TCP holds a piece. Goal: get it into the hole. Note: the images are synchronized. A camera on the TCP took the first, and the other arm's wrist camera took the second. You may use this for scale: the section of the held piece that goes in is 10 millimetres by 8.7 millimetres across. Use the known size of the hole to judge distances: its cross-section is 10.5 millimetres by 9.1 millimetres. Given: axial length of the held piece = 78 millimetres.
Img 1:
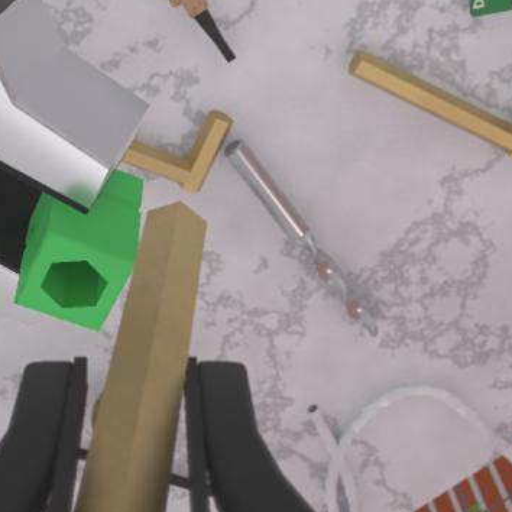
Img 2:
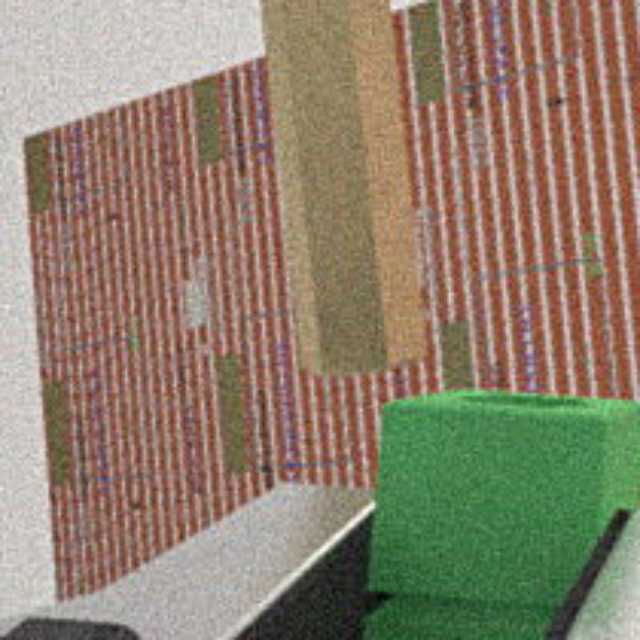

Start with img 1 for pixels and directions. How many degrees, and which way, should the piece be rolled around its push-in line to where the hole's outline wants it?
15.2° clockwise.

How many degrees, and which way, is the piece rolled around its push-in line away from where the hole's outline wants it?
15.2° counterclockwise.

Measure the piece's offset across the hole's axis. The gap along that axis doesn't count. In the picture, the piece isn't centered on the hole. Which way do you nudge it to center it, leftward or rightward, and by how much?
Leftward, 14 mm

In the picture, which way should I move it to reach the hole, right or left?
left

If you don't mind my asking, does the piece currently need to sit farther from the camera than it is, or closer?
farther

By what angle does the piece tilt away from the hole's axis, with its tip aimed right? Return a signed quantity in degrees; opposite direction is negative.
4.8

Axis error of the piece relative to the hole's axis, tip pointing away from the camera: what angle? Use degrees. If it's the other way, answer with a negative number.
9.7

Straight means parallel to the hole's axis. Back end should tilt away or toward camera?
away

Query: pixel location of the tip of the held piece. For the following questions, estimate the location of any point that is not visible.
[175, 229]

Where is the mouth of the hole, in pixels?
[74, 284]

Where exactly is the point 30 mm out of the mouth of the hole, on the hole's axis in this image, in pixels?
[53, 430]

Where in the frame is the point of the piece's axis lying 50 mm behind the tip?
[133, 442]

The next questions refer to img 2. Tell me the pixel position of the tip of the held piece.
[366, 367]

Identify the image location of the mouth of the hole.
[526, 401]

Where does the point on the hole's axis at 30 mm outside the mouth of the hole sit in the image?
[556, 7]

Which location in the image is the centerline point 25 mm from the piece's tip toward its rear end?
[333, 68]

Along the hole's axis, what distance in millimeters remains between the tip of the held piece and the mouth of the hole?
1 mm

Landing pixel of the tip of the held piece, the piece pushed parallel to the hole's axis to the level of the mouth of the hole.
[365, 379]

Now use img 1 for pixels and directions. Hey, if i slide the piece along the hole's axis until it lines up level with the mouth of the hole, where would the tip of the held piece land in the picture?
[175, 225]
